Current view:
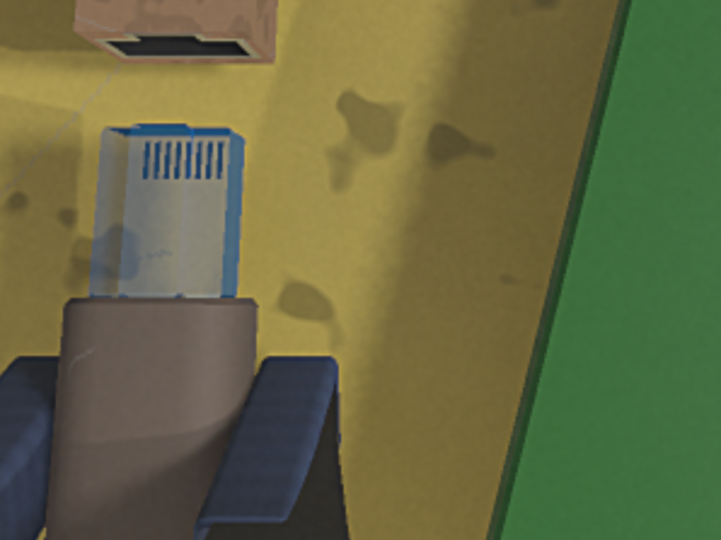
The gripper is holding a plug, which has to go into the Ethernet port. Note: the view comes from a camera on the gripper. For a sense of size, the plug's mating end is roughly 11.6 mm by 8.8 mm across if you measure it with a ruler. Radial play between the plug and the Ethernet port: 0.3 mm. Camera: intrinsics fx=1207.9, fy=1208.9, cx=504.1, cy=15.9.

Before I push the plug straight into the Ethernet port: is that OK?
Yes. It's lined up and straight, so slide it straight in.
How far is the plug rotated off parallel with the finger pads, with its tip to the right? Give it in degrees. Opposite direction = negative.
0
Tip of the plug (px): x=175, y=131
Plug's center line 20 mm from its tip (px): x=161, y=355
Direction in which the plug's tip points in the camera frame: [0.00, -0.97, 0.24]
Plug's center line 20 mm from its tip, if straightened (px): x=161, y=355
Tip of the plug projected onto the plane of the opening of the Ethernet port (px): x=180, y=48
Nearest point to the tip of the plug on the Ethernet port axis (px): x=175, y=131
